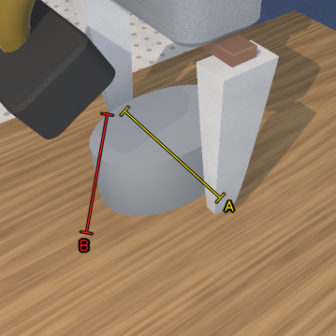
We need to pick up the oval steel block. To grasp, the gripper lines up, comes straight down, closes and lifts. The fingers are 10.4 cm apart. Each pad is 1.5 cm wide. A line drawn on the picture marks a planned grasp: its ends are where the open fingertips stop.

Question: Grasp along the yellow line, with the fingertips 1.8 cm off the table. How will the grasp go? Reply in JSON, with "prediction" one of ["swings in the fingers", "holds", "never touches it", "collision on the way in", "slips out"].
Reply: {"prediction": "holds"}
